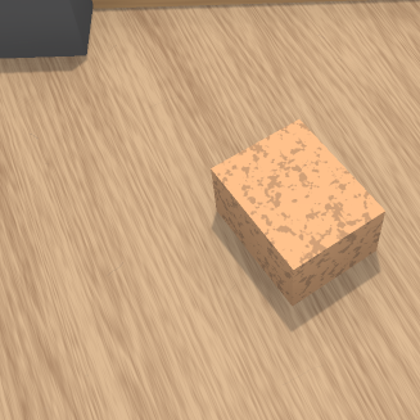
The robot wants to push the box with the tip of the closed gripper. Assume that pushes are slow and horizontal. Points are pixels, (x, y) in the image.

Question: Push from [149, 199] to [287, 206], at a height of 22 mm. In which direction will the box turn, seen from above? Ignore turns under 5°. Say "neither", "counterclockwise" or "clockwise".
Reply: clockwise
